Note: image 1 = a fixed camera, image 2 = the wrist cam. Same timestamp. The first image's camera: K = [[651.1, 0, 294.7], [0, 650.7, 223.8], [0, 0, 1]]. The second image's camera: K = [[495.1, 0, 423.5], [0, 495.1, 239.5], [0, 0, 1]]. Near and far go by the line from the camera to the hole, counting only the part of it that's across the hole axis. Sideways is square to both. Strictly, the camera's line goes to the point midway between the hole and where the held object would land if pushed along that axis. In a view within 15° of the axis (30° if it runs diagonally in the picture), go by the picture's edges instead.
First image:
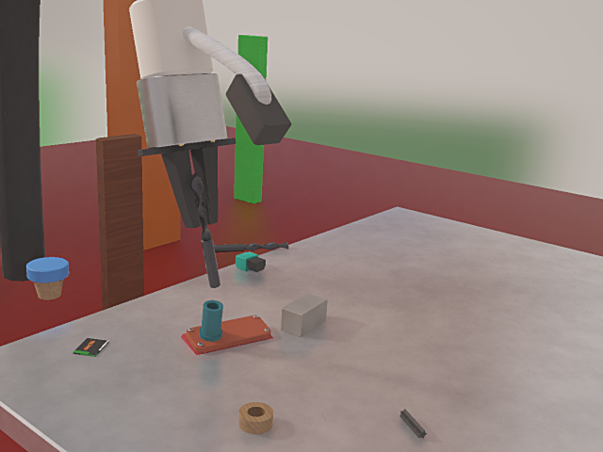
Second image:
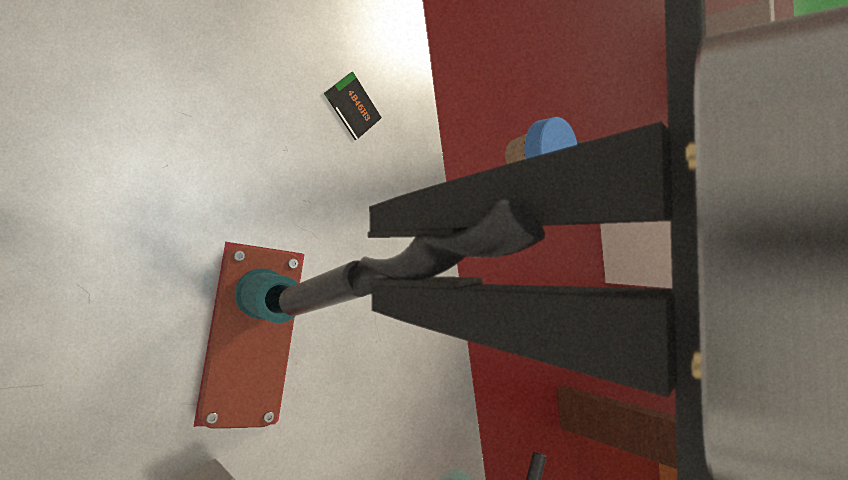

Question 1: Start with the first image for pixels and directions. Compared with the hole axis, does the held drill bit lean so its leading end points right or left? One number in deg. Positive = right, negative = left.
13

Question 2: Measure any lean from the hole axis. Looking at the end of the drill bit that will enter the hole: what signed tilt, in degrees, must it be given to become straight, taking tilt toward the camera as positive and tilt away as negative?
3°

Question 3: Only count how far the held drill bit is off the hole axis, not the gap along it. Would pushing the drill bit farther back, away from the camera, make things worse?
No
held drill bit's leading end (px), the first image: (215, 285)
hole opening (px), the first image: (213, 305)
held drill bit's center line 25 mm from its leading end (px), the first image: (211, 265)
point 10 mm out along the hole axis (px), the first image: (214, 297)
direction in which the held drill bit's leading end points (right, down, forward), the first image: [0.09, 0.87, 0.48]
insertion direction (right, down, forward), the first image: [-0.13, 0.90, 0.42]
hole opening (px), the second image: (280, 299)
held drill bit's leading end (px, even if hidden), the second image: (292, 301)
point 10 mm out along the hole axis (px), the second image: (286, 301)
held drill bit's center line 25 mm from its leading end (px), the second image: (319, 292)
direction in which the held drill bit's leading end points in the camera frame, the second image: [-0.58, 0.23, 0.78]
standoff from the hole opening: 25 mm
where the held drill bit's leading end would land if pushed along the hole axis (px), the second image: (275, 296)
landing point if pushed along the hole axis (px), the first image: (213, 306)
